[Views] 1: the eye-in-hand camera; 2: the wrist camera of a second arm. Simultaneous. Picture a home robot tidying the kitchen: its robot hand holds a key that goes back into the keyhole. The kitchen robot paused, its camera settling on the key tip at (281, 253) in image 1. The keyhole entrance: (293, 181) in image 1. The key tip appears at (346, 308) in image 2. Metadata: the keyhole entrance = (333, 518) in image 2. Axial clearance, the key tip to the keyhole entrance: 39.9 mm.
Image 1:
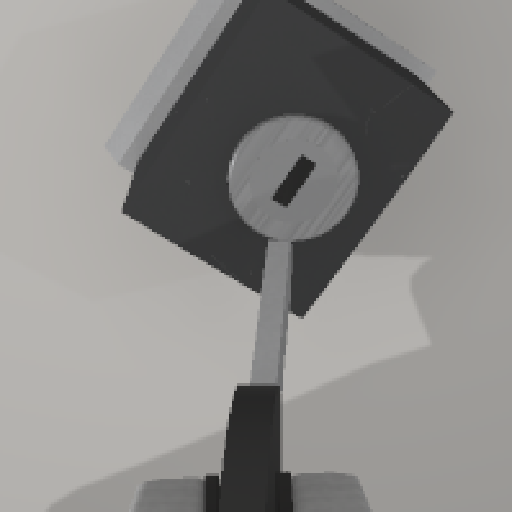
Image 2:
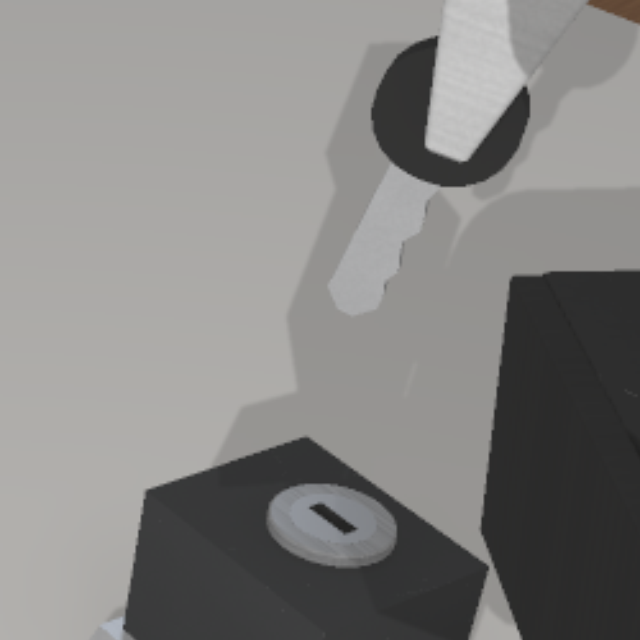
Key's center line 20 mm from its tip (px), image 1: (268, 373)
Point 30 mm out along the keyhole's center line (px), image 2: (369, 359)
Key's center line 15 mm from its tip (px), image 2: (387, 232)
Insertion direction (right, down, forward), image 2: [-0.09, 0.80, 0.59]
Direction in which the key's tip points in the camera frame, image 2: [-0.27, 0.65, 0.71]
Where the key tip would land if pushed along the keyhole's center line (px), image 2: (299, 524)
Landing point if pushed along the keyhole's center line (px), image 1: (266, 154)

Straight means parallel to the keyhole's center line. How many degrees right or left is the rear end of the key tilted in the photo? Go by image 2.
13° right.

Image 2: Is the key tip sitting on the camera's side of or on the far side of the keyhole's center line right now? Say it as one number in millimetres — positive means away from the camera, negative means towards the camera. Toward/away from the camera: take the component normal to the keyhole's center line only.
-3.9

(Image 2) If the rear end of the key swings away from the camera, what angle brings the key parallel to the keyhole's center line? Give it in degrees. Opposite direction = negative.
8

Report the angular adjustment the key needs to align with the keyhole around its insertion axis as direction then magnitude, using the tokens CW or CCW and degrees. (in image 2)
CW 35

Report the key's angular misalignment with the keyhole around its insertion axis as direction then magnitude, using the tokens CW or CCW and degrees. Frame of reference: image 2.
CCW 35

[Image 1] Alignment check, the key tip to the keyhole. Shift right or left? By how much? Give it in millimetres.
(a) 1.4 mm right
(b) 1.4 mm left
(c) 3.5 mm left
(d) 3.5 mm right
d

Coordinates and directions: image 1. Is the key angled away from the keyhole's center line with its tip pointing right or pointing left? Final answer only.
Right
